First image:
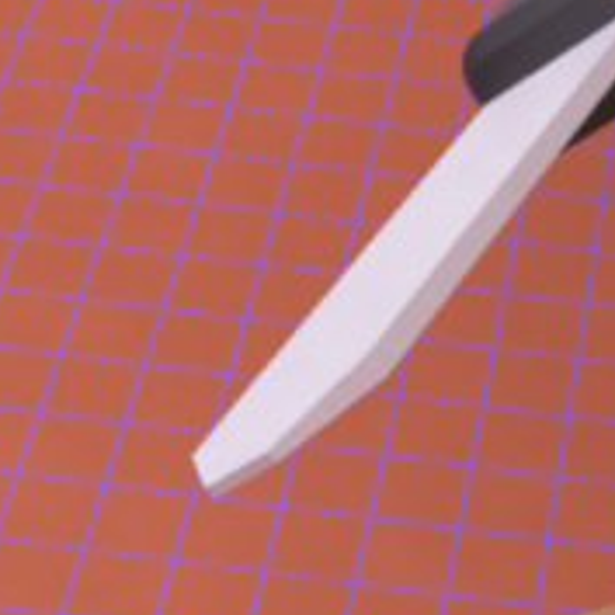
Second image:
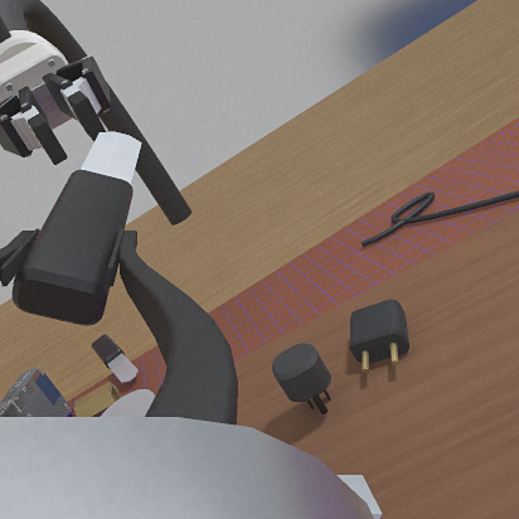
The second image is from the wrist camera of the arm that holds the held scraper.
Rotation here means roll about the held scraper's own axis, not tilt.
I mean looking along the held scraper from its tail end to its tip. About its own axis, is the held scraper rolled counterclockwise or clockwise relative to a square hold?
Clockwise
